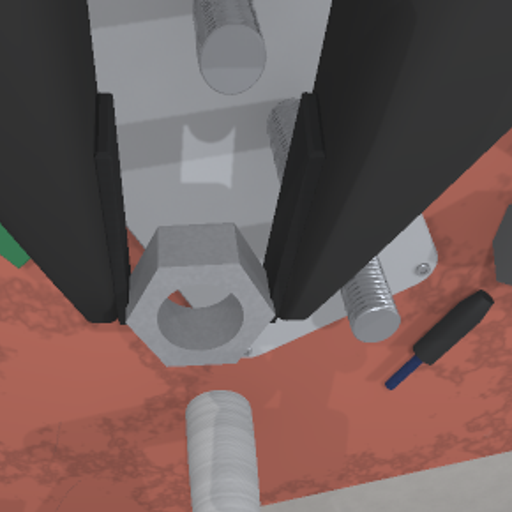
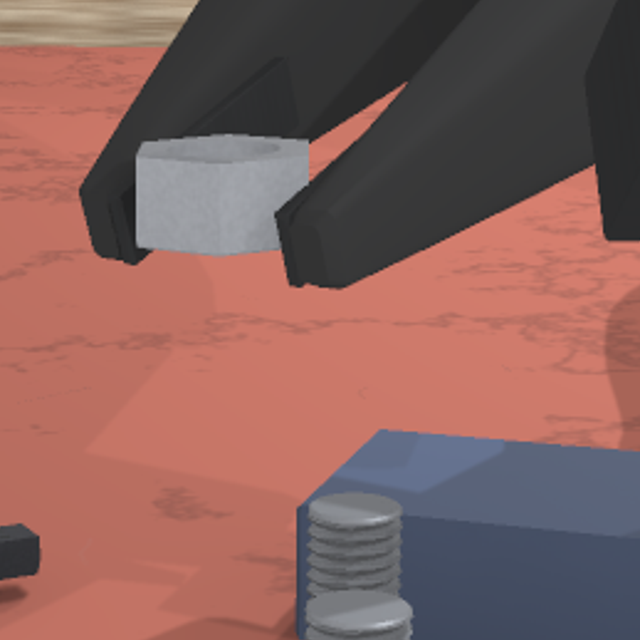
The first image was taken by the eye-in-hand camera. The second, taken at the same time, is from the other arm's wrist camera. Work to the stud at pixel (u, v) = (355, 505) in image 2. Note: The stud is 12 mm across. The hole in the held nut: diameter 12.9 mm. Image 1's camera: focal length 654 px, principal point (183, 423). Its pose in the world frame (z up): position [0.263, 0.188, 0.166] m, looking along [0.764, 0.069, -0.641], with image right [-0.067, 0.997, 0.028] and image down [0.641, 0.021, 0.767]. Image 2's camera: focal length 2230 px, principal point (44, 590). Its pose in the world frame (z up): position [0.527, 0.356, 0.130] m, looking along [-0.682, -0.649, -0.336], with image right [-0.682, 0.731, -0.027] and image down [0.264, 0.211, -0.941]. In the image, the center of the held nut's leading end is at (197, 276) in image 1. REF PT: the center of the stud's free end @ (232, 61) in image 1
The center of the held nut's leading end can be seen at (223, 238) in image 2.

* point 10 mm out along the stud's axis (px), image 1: (237, 86)
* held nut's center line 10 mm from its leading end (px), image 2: (223, 150)
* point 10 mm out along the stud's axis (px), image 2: (356, 427)
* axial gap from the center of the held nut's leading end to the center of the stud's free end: 35.6 mm
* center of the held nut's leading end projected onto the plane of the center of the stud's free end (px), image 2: (223, 533)
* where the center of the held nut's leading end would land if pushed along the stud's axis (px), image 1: (189, 161)

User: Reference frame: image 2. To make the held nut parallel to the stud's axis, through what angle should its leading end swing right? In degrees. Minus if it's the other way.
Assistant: 0

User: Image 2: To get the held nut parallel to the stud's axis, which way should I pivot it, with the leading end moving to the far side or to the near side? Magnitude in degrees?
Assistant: 0°

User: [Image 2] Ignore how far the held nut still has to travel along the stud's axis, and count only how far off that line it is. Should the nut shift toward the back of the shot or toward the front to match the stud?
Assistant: Toward the back

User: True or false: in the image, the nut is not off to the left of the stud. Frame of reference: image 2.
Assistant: False

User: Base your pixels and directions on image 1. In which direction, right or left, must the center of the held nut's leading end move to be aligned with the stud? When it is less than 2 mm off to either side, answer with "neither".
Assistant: right

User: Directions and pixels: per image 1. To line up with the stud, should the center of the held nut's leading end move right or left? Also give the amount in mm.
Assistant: 9.8 mm right

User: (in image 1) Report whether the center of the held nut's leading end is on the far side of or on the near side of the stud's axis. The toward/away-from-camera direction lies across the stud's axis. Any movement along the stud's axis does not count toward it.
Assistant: far side
